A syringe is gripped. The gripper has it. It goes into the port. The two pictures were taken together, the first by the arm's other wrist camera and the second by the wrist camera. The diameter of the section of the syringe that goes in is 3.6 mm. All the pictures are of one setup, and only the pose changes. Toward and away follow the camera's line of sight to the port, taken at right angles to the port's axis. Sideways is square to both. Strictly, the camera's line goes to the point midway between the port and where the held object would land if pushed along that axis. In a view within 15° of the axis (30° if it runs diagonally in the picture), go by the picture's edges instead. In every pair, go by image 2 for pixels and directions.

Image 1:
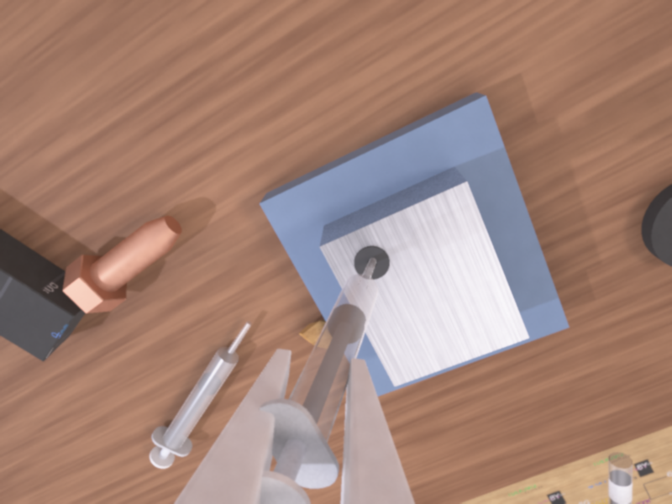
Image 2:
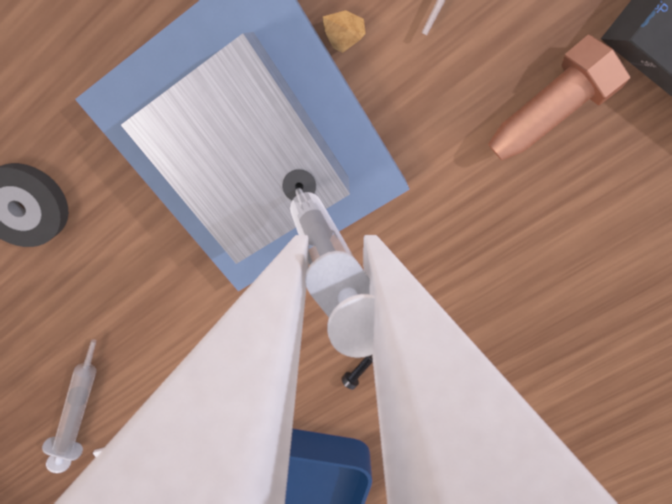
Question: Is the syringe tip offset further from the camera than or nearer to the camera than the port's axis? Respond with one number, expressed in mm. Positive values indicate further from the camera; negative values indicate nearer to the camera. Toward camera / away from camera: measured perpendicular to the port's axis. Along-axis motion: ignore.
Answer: 2

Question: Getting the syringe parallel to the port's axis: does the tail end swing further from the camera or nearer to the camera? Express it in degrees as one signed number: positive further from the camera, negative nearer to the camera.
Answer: 5.8

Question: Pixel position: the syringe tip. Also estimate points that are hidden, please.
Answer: (298, 191)

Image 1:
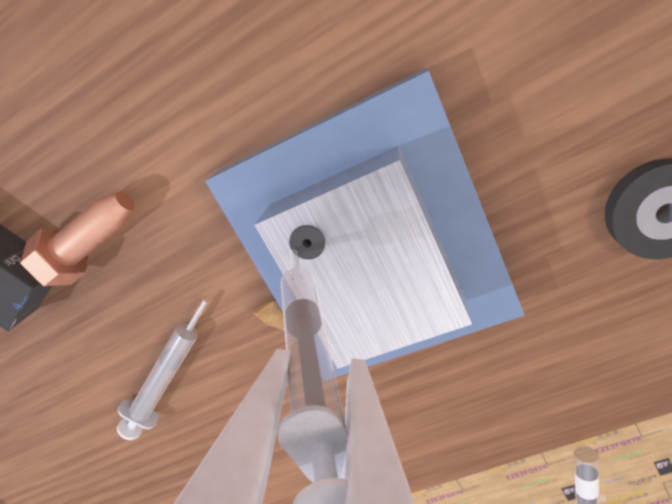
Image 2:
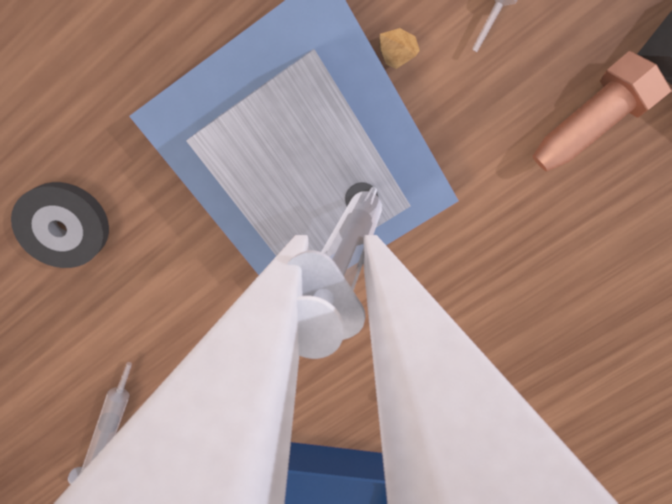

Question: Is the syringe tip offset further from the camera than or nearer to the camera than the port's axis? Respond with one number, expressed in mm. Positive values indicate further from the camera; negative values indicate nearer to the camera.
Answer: -2

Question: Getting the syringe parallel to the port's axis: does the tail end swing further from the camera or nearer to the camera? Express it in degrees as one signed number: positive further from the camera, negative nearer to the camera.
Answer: 6.5

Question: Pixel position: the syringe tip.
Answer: (373, 190)

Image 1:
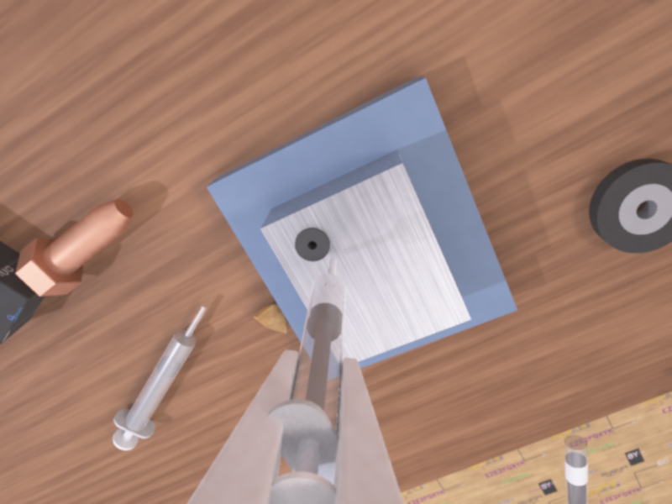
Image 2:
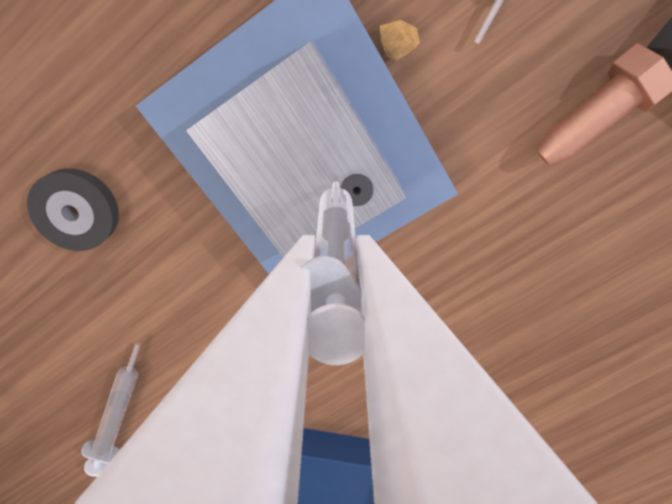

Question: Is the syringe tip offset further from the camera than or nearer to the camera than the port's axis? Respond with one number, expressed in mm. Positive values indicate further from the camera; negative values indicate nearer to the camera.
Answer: -5

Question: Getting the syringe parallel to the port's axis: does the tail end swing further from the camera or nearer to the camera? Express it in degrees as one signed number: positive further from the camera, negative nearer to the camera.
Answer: 0.0

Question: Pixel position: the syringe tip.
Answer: (336, 184)

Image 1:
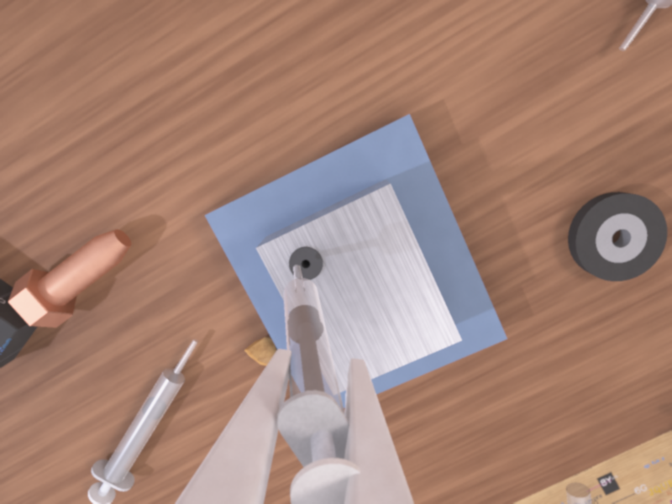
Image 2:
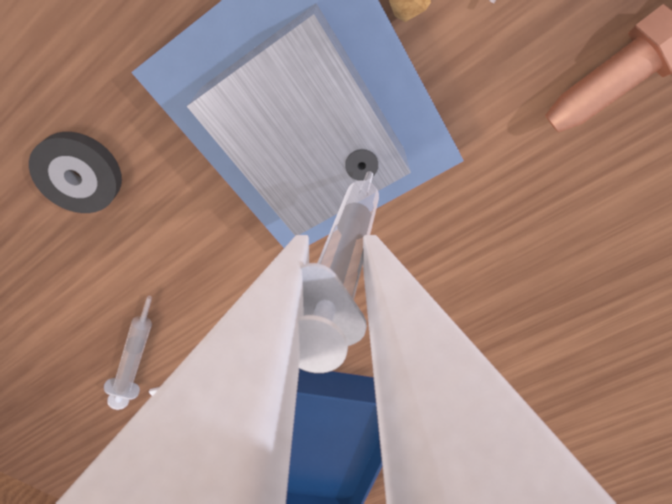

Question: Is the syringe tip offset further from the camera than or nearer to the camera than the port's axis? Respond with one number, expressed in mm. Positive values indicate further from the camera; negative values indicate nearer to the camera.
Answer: 0

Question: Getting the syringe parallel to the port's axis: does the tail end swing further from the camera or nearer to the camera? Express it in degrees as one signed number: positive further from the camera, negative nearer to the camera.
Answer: 8.1

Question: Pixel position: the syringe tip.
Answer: (369, 174)

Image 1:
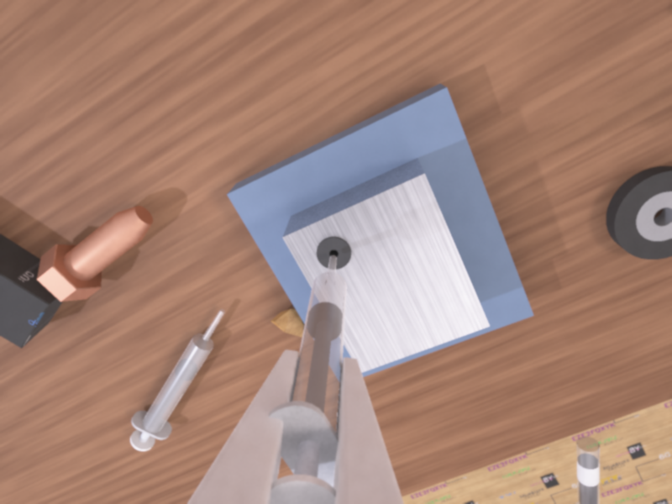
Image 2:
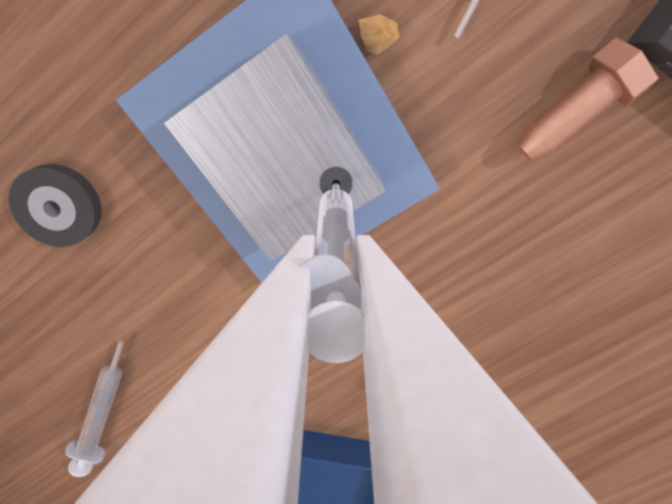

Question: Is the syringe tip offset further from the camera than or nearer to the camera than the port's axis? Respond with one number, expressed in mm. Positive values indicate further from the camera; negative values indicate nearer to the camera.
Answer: 0

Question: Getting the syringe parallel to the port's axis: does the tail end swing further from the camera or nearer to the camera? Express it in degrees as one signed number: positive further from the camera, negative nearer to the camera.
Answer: 0.0

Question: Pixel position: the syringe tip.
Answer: (336, 186)
